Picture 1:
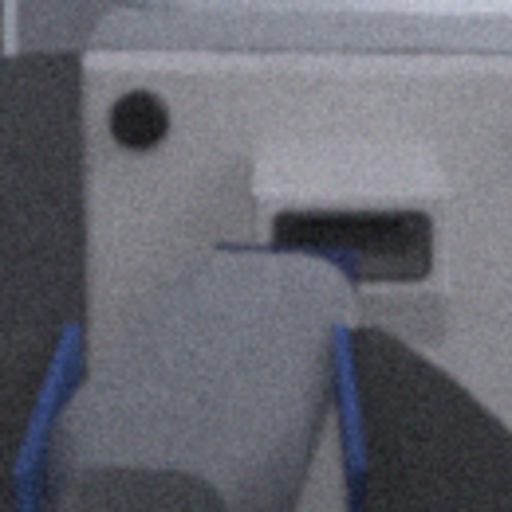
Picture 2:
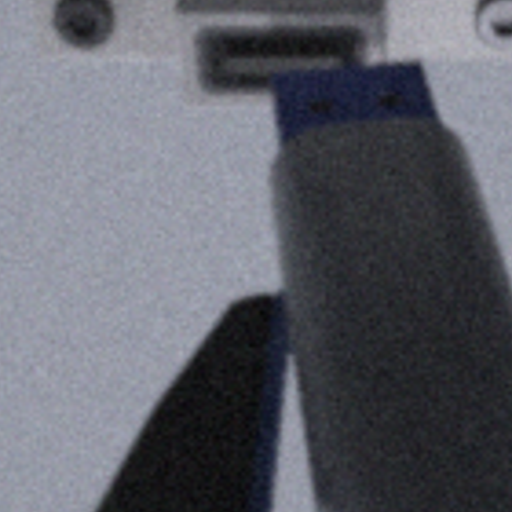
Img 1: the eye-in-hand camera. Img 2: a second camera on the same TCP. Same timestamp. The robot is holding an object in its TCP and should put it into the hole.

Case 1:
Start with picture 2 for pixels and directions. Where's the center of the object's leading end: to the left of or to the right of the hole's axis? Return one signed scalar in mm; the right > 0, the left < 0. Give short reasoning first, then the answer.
Leading end at [347, 87], hole at [281, 61]
Gap along the axis ≈ 5.2 mm
Pushed straight in, it lands at [349, 54]
Its miss has a component of 67.1 px to the right
Scale that way ≈ 12.14 px/mm
Offset = 67.1 / 12.14 = 5.5 mm
So: 5.5
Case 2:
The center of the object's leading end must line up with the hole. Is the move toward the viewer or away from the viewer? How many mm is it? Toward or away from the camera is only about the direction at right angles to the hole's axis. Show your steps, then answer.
Picture 2: leading end at [347, 87], hole at [281, 61]
Picture 1: leading end at [287, 271], hole at [352, 246]
Let g be the gap along the axis, d the offset away from picture 2's camera, and s the offset to the right in picture 2
s ≈ 5.5 mm
In picture 2 it looks 1.3 mm out along the axis: 0.52 g + 0.85 d - 0.04 s = 1.3
In picture 1 it looks 1.1 mm out along the axis: 0.29 g - 0.91 d - 0.3 s = 1.1
Solving: g = 5.2 mm, d = -1.4 mm
So: Away, 1.4 mm
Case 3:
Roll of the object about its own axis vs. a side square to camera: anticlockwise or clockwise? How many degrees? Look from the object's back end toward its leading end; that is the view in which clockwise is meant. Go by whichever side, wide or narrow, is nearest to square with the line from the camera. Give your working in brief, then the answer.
Across its leading end, its midline runs from [271, 94] to [421, 81]
Square to the camera, that would run from [273, 105] to [420, 70]
So it's rolled about 10° clockwise
So: Clockwise, 10 degrees
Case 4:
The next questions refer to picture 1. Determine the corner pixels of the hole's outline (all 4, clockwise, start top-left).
[279, 217], [425, 218], [423, 273], [278, 273]
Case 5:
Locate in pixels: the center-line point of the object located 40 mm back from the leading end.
[180, 458]
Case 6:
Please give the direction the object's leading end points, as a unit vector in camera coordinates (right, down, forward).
[0.08, -0.23, 0.97]
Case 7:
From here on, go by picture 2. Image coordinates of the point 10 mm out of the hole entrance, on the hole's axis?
[271, 127]
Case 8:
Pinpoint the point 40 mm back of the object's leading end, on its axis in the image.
[435, 455]
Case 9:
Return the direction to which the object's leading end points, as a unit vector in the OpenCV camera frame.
[-0.12, -0.60, 0.79]
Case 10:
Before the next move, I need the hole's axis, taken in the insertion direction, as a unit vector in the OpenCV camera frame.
[0.05, -0.59, 0.80]
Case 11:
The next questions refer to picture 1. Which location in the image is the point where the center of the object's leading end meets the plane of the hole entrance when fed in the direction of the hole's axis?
[286, 253]
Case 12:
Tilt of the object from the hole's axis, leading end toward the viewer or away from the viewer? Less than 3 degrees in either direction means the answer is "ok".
ok
